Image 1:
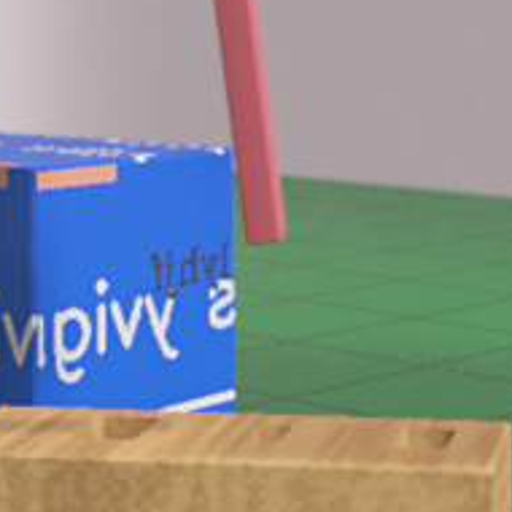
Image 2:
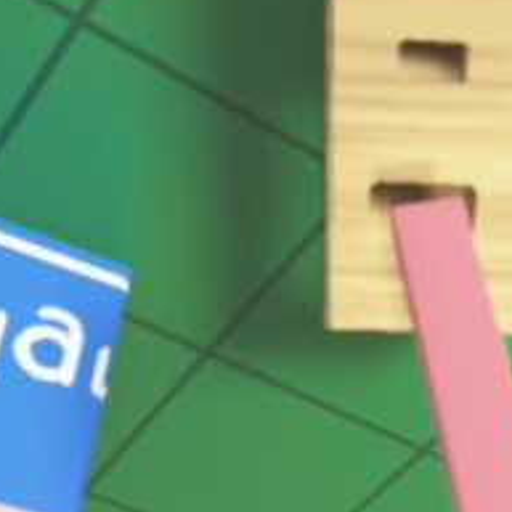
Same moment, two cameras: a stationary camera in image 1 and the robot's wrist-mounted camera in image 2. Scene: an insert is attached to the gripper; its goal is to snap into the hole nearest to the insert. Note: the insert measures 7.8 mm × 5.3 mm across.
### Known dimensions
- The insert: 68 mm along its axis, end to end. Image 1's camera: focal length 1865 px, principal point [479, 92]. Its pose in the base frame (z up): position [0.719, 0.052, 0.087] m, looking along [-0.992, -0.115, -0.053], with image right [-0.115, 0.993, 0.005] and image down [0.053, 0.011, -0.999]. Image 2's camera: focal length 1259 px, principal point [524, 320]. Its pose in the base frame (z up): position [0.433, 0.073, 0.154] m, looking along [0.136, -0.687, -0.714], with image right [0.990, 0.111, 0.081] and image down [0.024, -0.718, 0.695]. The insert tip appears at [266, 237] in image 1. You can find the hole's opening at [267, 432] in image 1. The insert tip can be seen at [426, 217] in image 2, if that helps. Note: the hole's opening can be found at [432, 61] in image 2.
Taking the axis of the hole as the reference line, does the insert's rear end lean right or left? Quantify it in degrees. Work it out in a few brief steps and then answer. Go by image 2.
Leading end at [426, 217]
30 mm back along its center line: [484, 444]
If it were straight, that would be at [435, 429]
The difference has a component of 49.1 px right
At about 10.96 px/mm, that's 49.1 / 10.96 = 4.5 mm
Its rear end leans asin(4.5 / 30) = 9° that way, so its leading end points left
Answer: 9 degrees right
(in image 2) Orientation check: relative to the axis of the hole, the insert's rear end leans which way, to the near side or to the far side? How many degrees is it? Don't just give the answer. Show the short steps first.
If it were straight, the insert would be seen about 39° from end-on
It's seen about 46° from end-on
Its rear end leans 46 - 39 = 7° to the far side, so its leading end points to the near side
Answer: 7 degrees to the far side
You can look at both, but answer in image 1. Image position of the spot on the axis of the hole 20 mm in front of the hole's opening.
[267, 303]
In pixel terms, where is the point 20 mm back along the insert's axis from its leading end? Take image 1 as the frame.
[249, 110]
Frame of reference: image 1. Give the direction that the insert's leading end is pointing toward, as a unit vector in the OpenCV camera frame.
[0.10, 0.97, 0.20]
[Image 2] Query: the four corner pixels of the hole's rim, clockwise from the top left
[398, 38], [469, 42], [465, 84], [396, 81]
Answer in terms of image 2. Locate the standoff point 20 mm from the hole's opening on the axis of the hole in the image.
[438, 159]
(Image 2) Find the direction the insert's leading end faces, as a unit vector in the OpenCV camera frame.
[-0.23, -0.75, 0.62]
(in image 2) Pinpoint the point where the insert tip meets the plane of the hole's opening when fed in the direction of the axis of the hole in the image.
[420, 64]
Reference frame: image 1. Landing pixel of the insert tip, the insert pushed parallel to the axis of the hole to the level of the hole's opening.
[266, 430]
